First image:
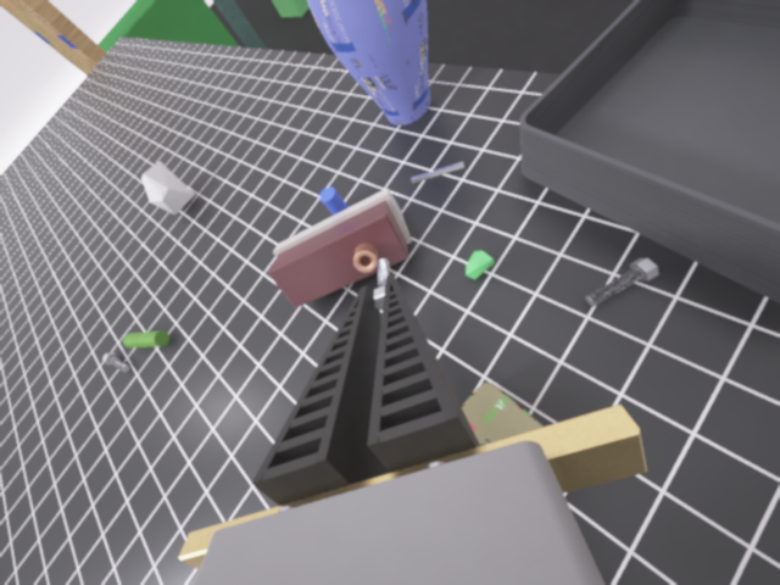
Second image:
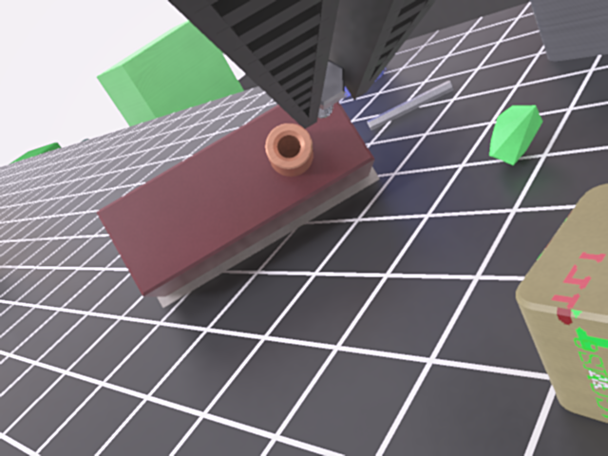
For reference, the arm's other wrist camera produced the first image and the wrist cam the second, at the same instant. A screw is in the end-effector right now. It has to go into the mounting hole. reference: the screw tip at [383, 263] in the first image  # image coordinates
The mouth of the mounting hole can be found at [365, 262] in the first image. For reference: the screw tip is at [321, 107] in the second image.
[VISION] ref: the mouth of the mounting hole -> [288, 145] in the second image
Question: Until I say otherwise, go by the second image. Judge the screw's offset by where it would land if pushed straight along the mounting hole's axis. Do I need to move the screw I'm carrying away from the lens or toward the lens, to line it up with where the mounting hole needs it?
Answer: I need to move it toward the lens.

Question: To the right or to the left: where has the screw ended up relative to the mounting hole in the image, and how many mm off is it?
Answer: To the right, 10.5 mm

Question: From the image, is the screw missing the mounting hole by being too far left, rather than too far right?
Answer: No

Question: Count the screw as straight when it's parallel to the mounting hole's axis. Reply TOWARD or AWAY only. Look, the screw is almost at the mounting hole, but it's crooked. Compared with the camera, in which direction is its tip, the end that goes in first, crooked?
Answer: AWAY

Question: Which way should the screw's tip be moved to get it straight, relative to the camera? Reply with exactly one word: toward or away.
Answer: toward

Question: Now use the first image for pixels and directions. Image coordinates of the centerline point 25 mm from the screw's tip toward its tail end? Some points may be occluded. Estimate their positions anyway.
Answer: [383, 293]

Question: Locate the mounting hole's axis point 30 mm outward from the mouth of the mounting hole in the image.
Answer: [362, 290]

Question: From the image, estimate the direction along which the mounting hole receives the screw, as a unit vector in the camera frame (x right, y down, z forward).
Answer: [0.00, -0.53, 0.85]

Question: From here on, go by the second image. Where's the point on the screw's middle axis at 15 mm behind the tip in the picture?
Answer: [322, 96]

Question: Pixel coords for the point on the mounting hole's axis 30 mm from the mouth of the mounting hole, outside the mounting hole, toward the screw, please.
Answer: [281, 114]

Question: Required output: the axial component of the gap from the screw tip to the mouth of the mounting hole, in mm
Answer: 13.4 mm

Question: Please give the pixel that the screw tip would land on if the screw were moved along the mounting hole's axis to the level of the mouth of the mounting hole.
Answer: [322, 121]

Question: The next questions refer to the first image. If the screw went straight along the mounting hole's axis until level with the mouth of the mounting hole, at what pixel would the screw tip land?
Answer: [383, 252]

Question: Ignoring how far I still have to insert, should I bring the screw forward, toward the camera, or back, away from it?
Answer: I should bring it back.

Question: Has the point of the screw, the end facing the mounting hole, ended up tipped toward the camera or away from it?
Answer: Toward the camera
